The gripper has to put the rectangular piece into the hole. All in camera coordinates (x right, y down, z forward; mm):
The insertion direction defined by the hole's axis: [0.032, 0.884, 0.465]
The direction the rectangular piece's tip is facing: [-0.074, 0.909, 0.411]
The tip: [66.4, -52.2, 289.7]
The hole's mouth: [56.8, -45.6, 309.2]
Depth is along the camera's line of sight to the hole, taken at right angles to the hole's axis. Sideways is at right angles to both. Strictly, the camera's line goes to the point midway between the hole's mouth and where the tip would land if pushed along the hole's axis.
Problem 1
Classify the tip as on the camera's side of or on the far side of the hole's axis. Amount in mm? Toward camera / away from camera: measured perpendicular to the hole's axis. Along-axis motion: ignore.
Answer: 12.0 mm to the camera's side
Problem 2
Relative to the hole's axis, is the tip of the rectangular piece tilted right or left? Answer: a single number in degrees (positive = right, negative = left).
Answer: -5
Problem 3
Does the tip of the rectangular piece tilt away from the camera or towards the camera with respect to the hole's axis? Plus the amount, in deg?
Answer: 5° towards
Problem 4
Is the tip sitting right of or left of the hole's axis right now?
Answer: right
